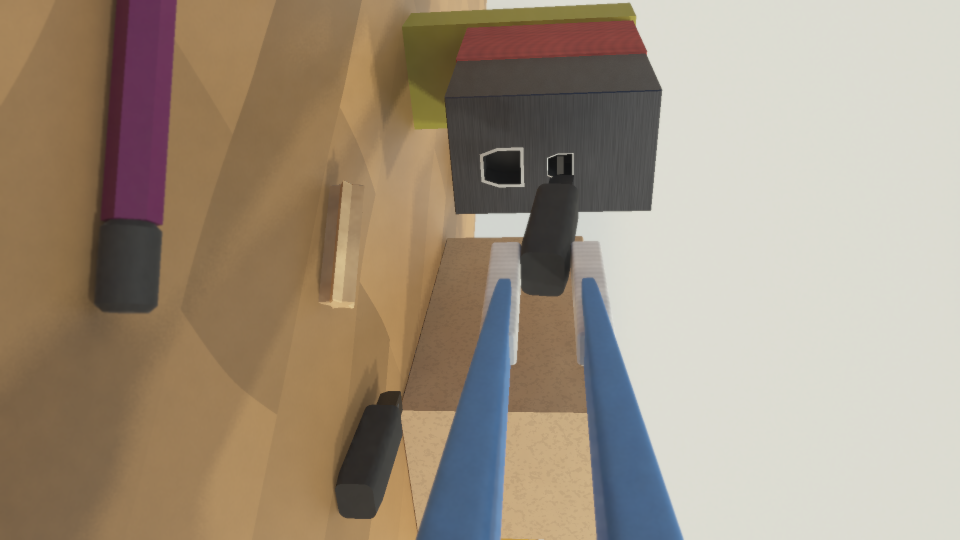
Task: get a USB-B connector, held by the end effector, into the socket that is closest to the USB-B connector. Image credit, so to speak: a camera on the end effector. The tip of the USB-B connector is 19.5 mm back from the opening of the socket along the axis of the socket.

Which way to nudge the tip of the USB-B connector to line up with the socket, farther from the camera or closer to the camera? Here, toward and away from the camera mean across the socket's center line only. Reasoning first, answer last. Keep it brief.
Tip at [561, 186], socket at [560, 166]
Gap along the axis ≈ 19.5 mm
Pushed straight in, it lands at [560, 159]
Its miss has a component of 7.1 px closer to the camera
Scale that way ≈ 2.77 px/mm
Offset = 7.1 / 2.77 = 2.6 mm
So: Farther
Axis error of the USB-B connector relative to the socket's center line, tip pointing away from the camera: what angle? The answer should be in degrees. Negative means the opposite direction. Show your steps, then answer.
If it were straight, the USB-B connector would be seen about 27° from end-on
It's seen about 27° from end-on
Its tail end leans 27 - 27 = 0°
So: 0
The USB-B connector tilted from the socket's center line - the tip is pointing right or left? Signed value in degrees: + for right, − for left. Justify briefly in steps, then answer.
Tip at [561, 186]
30 mm back along its center line: [550, 235]
If it were straight, that would be at [564, 237]
The difference has a component of 13.8 px left
At about 3.75 px/mm, that's 13.8 / 3.75 = 3.7 mm
Its tail end leans asin(3.7 / 30) = 7° that way, so its tip points right
So: 7
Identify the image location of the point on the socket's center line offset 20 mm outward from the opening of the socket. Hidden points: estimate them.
[561, 194]
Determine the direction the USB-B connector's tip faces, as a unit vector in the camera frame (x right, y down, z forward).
[0.20, -0.55, 0.81]
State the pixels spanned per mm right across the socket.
3.0
